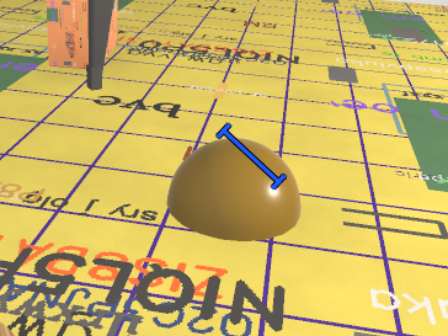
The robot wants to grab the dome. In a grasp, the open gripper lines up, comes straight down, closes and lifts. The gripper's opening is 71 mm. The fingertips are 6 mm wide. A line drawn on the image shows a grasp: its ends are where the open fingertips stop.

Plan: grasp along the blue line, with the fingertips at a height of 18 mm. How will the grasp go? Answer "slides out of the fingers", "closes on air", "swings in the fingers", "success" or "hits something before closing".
hits something before closing
